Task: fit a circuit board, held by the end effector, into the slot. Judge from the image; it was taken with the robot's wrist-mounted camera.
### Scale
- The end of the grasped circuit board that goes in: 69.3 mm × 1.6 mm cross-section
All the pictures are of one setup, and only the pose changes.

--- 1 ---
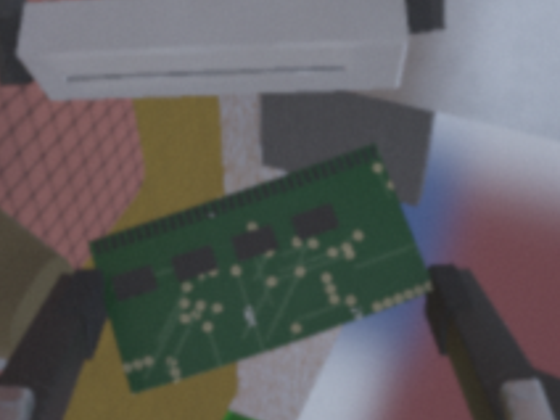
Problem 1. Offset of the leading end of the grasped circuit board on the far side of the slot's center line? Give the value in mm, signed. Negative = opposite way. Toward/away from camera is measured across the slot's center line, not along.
-4
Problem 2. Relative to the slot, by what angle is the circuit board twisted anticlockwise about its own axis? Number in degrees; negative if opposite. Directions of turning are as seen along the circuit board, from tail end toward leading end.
0

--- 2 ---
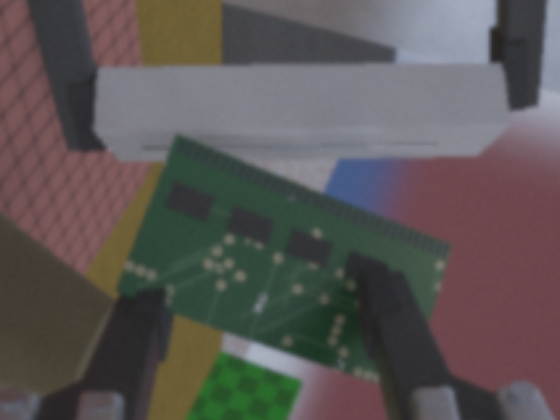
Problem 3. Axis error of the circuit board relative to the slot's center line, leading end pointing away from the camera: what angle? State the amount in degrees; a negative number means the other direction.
2
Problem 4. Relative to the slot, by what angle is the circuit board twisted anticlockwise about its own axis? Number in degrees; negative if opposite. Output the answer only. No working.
-16

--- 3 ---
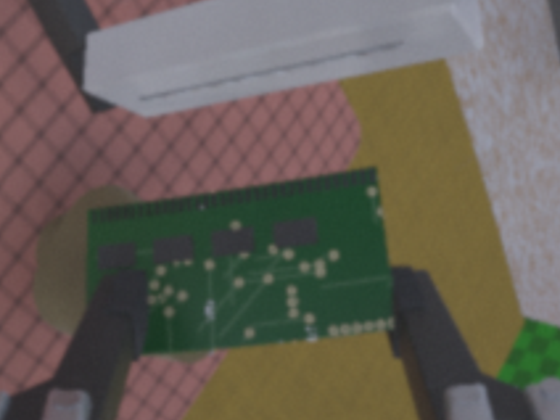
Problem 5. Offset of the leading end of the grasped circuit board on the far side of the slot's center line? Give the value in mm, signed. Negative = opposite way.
5
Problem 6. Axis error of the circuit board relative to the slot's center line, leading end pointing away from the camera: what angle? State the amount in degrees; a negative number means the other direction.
9
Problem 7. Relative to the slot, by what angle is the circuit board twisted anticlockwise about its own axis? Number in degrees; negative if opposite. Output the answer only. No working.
-16

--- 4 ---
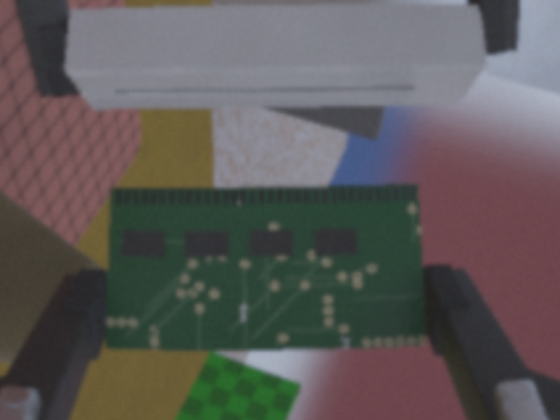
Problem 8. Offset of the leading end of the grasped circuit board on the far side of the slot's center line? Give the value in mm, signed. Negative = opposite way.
0
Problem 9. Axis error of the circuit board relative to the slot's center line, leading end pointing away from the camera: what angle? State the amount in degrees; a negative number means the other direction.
0
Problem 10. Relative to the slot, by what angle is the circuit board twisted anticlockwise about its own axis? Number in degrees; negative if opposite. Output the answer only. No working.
0

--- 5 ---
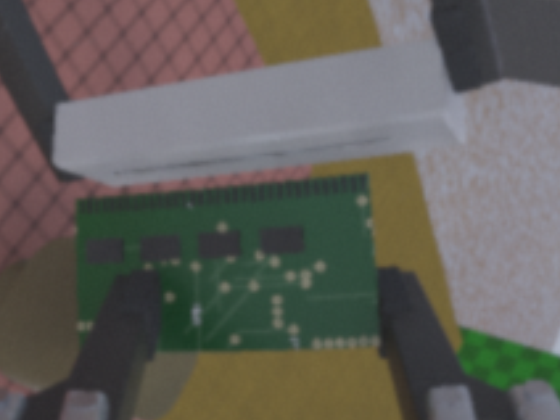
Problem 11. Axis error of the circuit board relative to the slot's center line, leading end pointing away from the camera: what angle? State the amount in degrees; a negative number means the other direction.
-4
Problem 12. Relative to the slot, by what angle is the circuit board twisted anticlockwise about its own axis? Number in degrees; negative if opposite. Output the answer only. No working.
-7

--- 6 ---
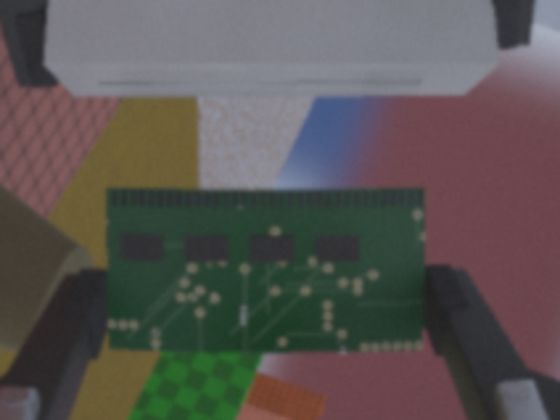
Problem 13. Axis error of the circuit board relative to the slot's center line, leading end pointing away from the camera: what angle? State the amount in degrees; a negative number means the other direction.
-9
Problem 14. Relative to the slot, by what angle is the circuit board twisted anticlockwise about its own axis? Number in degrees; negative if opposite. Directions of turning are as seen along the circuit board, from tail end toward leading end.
1

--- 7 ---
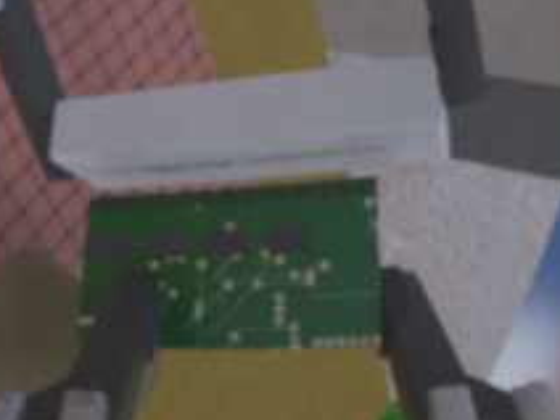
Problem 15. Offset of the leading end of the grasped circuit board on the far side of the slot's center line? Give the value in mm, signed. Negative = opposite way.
-7
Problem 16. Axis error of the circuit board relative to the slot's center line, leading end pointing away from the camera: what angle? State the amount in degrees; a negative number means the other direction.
0
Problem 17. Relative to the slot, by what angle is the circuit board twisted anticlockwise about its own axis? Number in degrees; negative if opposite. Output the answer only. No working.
-1

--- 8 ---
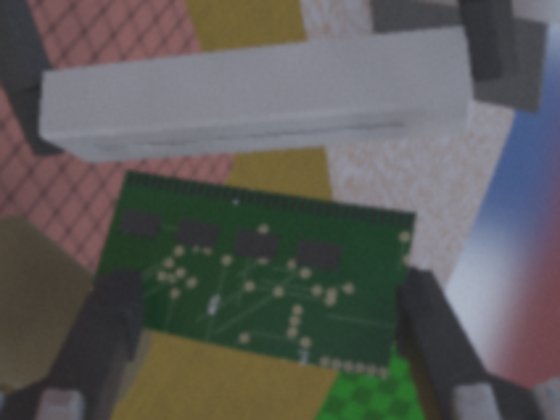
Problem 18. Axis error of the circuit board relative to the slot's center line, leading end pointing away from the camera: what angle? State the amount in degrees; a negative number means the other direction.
6
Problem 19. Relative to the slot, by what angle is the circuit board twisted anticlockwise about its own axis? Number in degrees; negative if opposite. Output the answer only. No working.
-1
